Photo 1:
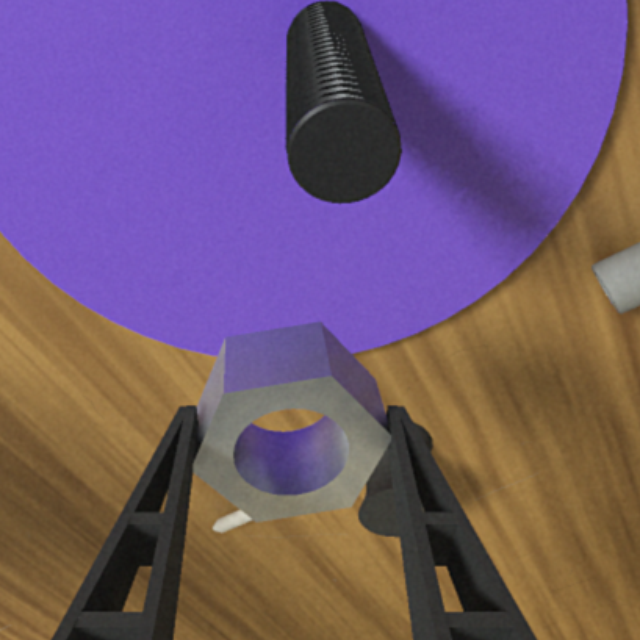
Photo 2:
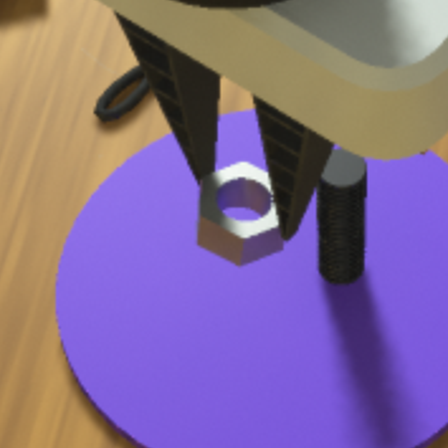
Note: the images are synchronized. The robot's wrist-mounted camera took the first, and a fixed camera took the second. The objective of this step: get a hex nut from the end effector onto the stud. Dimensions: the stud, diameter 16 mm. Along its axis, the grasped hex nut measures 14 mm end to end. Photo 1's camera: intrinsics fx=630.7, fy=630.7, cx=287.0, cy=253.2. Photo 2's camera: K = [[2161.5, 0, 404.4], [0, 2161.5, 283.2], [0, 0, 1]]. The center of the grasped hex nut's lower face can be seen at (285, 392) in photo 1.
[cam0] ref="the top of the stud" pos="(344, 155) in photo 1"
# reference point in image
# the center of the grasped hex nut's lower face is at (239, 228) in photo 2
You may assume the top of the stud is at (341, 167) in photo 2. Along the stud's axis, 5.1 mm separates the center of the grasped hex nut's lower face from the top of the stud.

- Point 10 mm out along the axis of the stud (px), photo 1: (350, 192)
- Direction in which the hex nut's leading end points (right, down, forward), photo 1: [-0.07, -0.46, 0.89]
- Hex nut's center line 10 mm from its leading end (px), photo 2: (243, 207)
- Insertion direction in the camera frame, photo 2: [-0.03, 0.56, 0.82]
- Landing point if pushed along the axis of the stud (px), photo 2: (240, 238)
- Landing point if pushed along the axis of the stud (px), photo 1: (285, 369)

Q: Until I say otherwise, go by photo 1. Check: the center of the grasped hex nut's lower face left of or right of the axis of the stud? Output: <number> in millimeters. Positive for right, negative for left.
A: -10

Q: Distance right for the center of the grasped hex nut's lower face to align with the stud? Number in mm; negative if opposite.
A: 10

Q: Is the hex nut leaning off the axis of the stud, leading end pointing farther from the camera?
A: Yes

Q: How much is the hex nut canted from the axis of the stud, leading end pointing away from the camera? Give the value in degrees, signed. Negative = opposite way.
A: 7

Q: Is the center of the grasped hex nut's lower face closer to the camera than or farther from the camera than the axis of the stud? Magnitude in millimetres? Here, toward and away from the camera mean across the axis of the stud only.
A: Farther, 39 mm

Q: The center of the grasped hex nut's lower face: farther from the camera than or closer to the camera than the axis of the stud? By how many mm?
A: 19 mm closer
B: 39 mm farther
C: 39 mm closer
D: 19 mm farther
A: B
